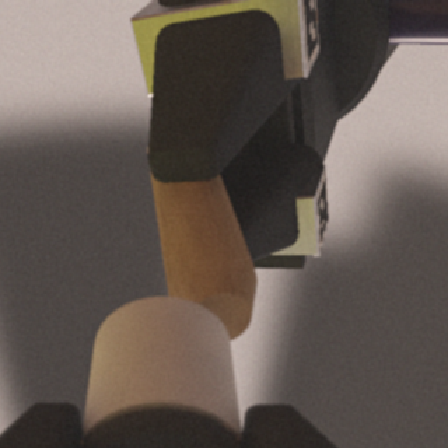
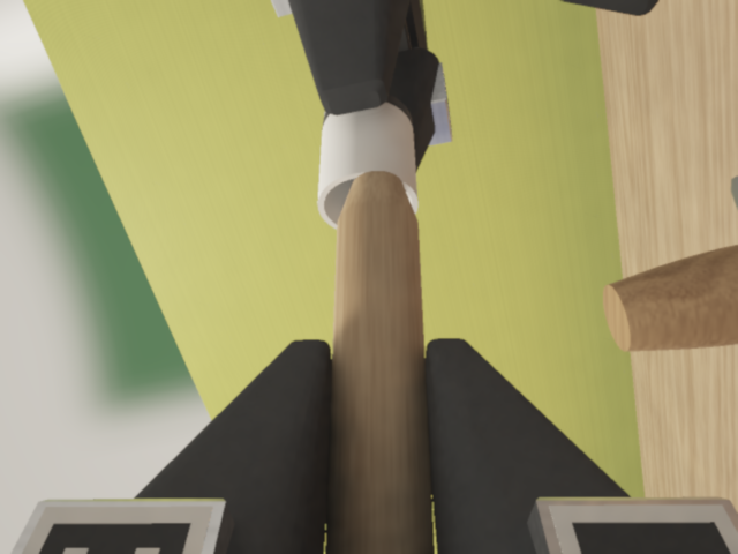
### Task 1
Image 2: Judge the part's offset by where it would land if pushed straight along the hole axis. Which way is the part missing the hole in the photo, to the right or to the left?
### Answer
It's missing it to the right.
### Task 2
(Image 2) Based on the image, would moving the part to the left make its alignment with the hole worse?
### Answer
No
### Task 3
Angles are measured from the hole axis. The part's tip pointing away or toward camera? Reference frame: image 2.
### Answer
toward
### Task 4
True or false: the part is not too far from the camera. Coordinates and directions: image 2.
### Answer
True
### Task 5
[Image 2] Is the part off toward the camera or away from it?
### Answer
toward
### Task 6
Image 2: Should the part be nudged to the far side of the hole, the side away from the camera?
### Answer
Yes
